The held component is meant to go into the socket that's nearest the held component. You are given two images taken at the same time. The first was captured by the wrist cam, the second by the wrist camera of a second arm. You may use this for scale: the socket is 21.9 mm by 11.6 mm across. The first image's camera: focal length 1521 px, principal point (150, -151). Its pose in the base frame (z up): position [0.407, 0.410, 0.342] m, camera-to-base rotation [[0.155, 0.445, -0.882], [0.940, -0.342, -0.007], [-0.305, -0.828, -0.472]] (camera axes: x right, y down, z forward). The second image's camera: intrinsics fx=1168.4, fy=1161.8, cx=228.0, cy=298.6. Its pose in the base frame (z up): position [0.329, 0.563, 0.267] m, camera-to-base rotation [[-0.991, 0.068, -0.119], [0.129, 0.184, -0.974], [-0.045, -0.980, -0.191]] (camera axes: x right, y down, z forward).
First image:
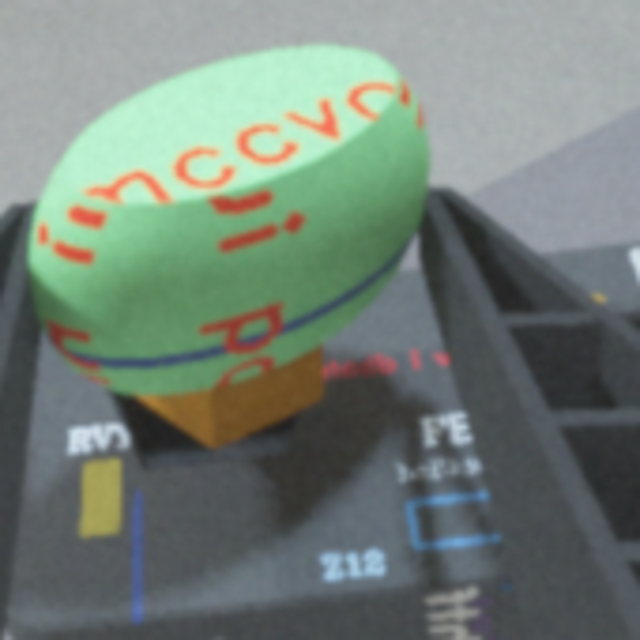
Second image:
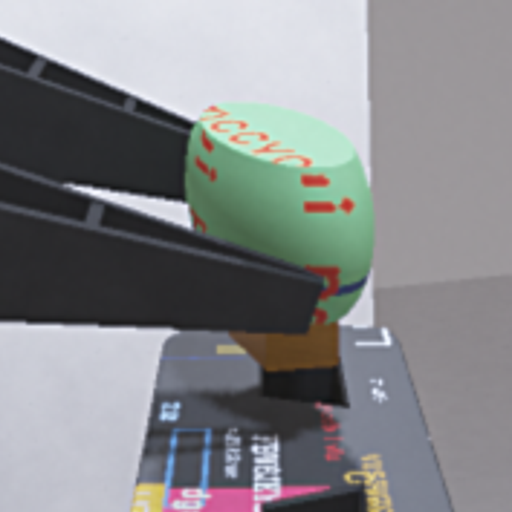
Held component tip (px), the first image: (242, 391)
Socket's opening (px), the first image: (213, 409)
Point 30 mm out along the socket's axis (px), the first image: (168, 181)
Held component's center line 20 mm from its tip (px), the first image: (238, 233)
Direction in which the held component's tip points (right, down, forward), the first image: [0.05, 0.88, 0.47]
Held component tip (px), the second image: (276, 346)
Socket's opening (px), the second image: (301, 376)
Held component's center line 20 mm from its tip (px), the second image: (274, 220)
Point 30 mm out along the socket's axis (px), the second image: (300, 183)
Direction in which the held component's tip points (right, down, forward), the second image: [0.03, 0.90, 0.44]
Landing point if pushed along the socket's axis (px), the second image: (276, 385)
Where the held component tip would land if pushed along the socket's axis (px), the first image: (250, 436)
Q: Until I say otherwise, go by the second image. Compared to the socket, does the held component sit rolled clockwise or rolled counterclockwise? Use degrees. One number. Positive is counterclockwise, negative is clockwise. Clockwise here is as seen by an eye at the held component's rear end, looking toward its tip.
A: +27.5
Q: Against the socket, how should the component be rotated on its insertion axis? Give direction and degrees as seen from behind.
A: Clockwise 27.5°
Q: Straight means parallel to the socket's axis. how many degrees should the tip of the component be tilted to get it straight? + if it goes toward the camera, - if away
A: +6.4°
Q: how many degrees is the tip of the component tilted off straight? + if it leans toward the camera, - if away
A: -6.4°
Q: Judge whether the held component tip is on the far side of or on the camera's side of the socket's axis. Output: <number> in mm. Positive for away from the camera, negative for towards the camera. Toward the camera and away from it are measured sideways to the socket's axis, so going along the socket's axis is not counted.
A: -3.6
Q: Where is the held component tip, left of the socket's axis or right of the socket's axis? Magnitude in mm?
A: 3.7 mm left
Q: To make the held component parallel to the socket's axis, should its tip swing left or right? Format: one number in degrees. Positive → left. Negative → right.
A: -0.1
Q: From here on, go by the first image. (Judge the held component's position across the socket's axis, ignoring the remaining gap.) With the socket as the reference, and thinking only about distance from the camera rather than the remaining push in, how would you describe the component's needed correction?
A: Further from the camera
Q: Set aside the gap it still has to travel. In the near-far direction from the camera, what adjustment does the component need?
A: Move it farther from the camera.
